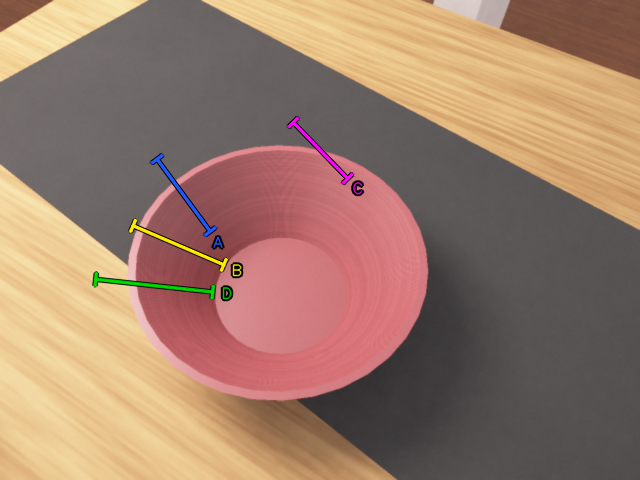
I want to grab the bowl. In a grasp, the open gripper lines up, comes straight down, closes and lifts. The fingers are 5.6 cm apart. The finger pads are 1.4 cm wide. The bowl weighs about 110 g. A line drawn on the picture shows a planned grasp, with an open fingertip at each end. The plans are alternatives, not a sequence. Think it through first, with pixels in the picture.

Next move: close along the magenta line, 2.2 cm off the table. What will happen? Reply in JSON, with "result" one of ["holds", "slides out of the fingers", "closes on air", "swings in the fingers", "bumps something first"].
Open fingertips: (293, 122) and (347, 178)
Way in: a finger hits the bowl at (344, 158).
Answer: {"result": "bumps something first"}

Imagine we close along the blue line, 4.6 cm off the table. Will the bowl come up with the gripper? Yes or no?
Open fingertips: (157, 159) and (210, 231)
Way in: clear.
Between the pads: nothing. They close 0.3 cm short of it.
Answer: No
